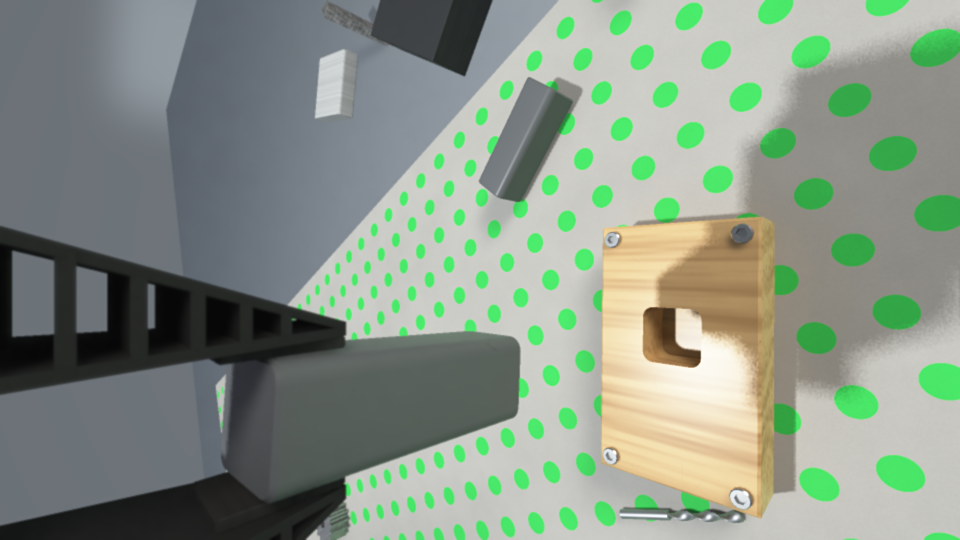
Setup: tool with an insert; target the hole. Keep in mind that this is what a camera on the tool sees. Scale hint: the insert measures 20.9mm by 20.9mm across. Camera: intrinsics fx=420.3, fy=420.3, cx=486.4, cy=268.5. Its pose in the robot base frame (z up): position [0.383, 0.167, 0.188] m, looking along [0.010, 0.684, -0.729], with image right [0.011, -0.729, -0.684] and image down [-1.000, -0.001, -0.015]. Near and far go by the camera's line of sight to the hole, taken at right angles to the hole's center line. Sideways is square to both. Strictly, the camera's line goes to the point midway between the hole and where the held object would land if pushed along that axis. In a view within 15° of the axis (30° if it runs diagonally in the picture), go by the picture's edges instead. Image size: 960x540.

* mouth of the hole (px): (670,336)
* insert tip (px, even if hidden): (489,372)
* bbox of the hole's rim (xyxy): [642, 306, 701, 369]
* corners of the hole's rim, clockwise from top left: (642,306), (701,309), (701,369), (642,360)
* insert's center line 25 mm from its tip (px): (417,386)
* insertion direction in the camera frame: [0.68, 0.02, 0.73]
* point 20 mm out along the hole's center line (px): (649,342)
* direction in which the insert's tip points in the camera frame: [0.64, 0.06, 0.76]
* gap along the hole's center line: 82 mm
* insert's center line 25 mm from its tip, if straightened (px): (413,390)
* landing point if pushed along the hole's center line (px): (626,339)
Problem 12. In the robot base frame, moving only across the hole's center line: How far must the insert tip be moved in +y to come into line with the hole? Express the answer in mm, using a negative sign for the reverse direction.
-18
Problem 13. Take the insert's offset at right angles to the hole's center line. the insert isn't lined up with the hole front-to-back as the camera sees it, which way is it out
back, away from the camera
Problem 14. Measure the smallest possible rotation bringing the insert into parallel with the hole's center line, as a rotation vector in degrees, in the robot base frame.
[-3, -3, 0]
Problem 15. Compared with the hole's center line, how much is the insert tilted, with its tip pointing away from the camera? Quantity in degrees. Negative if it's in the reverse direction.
+4
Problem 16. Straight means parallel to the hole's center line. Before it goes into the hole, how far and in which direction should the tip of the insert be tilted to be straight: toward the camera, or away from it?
4° toward the camera
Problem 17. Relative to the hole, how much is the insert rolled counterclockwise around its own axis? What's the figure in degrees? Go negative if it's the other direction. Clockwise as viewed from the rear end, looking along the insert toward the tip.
0
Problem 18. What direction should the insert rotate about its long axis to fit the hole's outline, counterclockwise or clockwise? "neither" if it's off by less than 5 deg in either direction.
neither
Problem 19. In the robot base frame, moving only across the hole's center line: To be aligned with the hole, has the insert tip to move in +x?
yes
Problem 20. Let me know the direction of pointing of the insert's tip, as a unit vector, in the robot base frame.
[-0.05, 0.05, -1.00]
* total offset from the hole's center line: 18 mm
